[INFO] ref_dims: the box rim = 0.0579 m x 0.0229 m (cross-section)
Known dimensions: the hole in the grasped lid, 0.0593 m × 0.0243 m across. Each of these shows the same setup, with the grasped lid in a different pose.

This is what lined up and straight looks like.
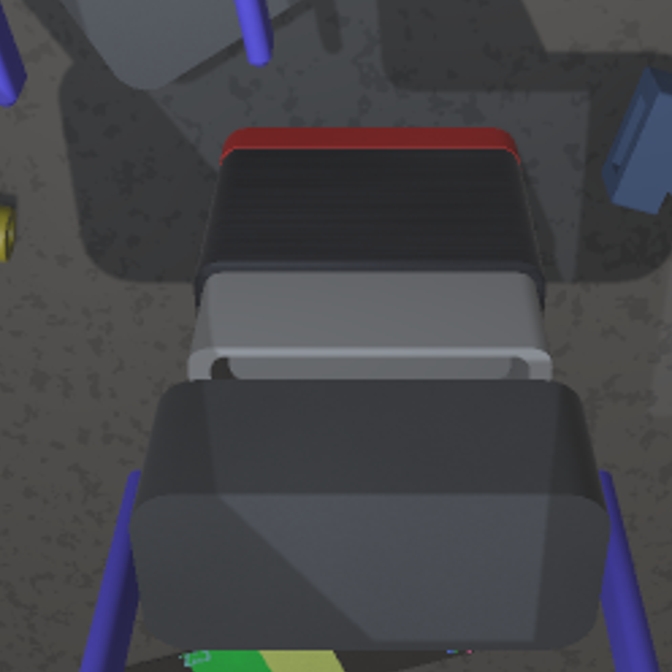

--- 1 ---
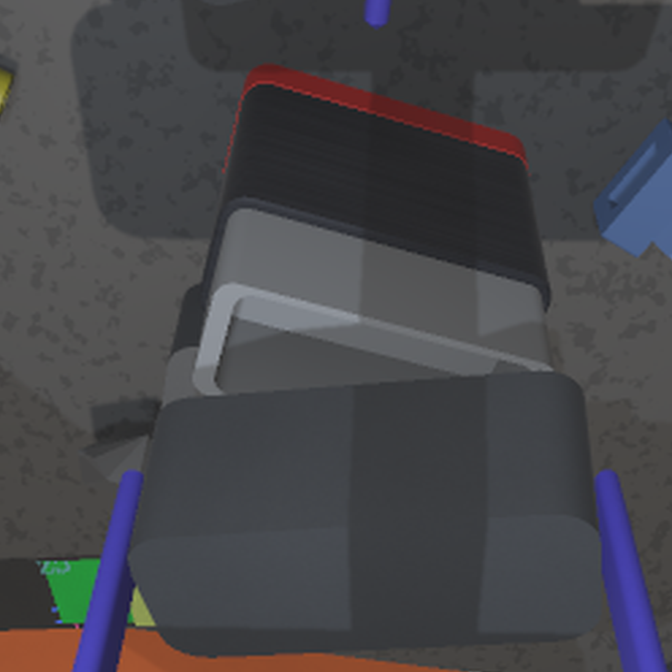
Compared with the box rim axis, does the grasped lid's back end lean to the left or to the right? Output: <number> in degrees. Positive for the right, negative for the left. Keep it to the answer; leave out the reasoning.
-2
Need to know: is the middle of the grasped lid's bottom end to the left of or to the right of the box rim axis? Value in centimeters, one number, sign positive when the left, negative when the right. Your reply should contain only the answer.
-0.01
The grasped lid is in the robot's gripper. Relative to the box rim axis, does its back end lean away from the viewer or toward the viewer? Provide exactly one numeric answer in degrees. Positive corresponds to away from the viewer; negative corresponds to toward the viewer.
8
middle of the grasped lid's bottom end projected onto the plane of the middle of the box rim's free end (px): [374, 376]
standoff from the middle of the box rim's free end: 1.92 cm
